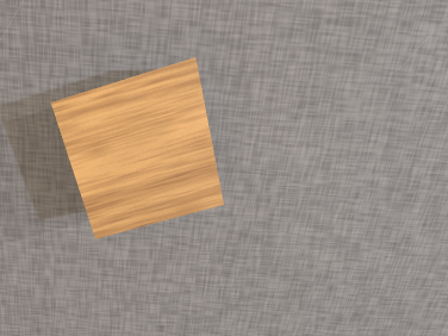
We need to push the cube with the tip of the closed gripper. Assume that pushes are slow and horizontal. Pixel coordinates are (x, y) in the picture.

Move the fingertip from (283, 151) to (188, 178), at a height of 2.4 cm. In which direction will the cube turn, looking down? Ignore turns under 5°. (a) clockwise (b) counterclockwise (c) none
a
